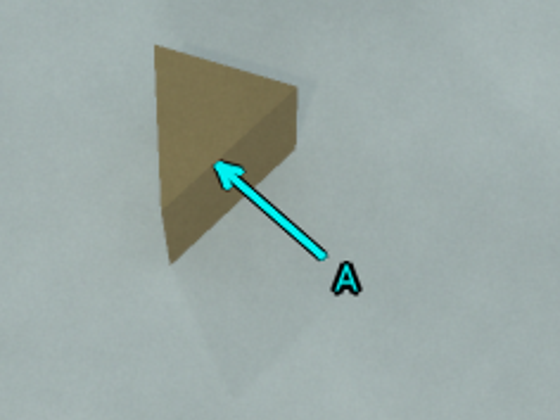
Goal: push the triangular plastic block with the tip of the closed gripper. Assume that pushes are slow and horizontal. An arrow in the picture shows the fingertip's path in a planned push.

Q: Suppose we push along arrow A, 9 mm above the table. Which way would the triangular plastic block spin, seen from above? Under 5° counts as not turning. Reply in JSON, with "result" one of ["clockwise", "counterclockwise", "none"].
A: {"result": "none"}
